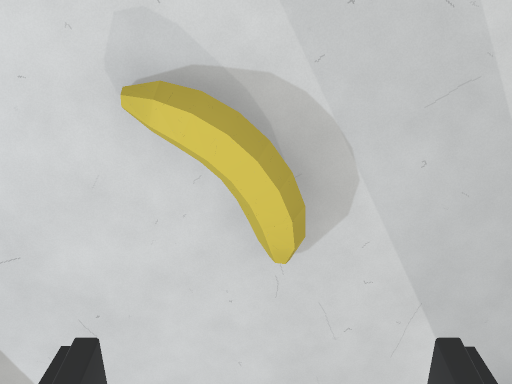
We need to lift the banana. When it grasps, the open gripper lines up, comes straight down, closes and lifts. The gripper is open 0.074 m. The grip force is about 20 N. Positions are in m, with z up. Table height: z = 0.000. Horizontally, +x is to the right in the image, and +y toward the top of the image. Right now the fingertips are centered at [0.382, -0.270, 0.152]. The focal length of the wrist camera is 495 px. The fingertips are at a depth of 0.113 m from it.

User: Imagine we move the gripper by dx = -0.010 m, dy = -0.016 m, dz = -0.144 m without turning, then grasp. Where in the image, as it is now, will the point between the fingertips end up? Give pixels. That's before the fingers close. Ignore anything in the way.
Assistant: [243, 177]

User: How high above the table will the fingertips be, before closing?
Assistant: 0.008 m

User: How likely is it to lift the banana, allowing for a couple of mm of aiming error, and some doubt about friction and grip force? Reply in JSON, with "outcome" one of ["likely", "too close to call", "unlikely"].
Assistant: {"outcome": "likely"}
